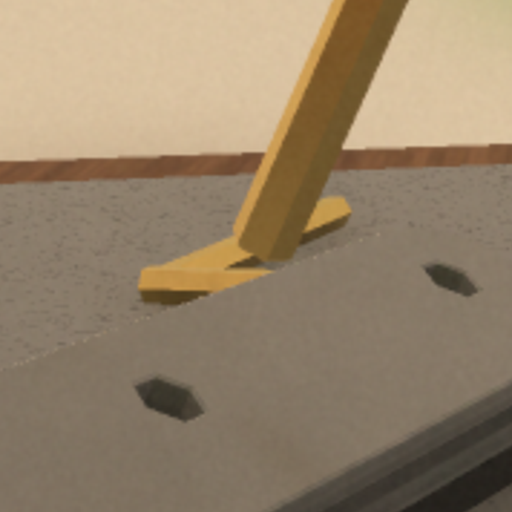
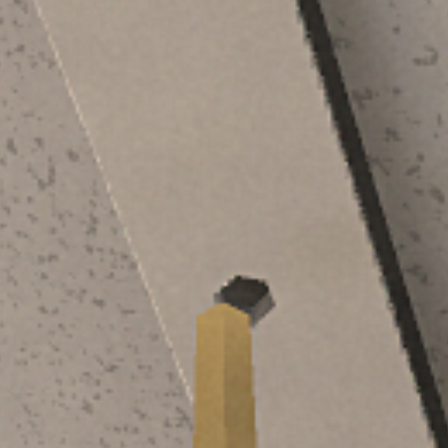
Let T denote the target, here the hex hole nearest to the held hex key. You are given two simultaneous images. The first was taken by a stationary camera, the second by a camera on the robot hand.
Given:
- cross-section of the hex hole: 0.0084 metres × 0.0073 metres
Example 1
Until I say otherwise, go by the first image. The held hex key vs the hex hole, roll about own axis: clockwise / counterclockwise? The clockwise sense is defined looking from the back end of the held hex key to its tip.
clockwise
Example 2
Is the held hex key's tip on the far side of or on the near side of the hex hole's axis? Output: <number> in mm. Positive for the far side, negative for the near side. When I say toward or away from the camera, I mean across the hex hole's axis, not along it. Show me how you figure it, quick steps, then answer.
The first image: tip at (260, 247), hex hole at (170, 397)
The second image: tip at (223, 326), hex hole at (245, 302)
Let g be the gap along the axis, d the offset away from the first image's camera, and s the offset to the right in the first image
s ≈ 2.4 mm
In the first image it looks 19.0 mm out along the axis: 0.88 g + 0.48 d = 19.0
In the second image it looks 2.8 mm out along the axis: 0.52 g - 0.66 d - 0.54 s = 2.8
Solving: g = 17.5 mm, d = 7.6 mm
=> +7.6
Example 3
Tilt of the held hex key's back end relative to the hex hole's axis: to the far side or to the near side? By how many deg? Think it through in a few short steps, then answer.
If it were straight, the held hex key would be seen about 66° from end-on
It's seen about 66° from end-on
Its back end leans 66 - 66 = 0°
=> 0 deg
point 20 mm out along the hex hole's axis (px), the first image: (237, 245)
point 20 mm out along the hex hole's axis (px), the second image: (250, 388)
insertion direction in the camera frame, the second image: [0.02, -0.36, 0.93]
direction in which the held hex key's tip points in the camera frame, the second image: [0.02, -0.36, 0.93]
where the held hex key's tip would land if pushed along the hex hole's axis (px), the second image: (221, 256)
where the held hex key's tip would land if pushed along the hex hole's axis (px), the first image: (203, 375)
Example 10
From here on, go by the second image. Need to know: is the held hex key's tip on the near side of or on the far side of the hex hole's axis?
near side
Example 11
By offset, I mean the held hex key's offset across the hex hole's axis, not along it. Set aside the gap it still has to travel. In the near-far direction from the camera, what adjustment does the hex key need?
Move it farther from the camera.
